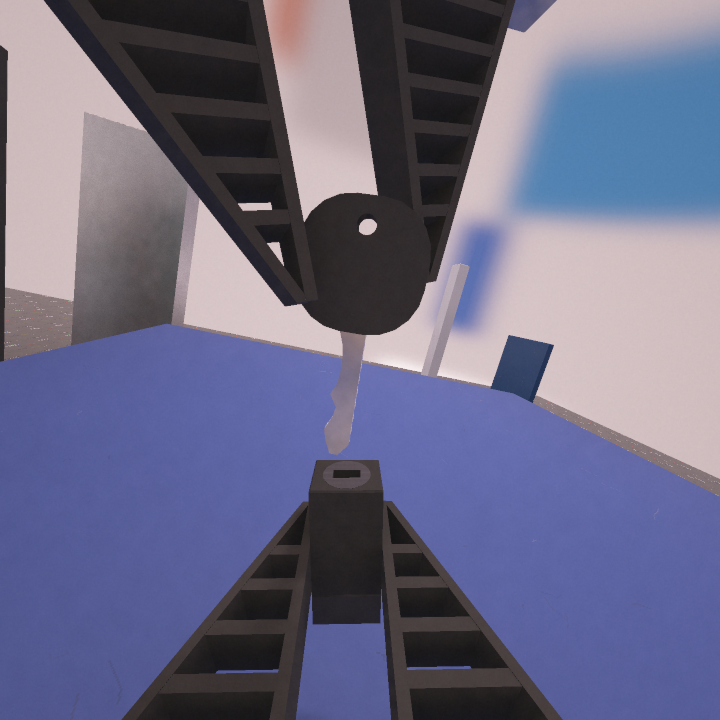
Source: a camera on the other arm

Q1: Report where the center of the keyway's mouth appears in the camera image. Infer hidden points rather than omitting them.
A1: [346, 473]

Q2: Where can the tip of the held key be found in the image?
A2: [334, 451]

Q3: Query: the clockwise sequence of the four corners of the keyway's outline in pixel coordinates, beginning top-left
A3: [333, 470], [360, 469], [360, 477], [332, 478]

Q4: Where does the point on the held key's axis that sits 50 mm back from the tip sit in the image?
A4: [367, 229]

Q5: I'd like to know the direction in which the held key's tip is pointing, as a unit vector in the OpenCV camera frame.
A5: [-0.15, 0.97, 0.20]

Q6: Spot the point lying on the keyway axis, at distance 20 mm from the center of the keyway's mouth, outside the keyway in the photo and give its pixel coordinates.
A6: [346, 400]

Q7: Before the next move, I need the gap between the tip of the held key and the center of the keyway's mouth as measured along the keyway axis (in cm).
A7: 0.89 cm

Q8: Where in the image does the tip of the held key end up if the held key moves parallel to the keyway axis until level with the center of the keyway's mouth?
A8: [334, 484]

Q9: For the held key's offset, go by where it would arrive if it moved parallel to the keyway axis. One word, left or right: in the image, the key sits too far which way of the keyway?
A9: left

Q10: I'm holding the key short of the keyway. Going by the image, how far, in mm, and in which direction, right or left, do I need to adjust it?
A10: 3.0 mm, right

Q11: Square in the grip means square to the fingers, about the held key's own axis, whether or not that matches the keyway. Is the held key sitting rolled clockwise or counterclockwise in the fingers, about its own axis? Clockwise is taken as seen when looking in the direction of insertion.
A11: Clockwise

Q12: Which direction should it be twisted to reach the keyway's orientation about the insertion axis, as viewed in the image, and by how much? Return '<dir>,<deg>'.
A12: counterclockwise,7

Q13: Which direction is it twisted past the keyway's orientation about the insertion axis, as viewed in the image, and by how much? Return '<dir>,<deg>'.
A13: clockwise,7

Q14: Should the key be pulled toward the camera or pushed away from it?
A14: pushed

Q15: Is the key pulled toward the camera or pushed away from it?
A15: pulled
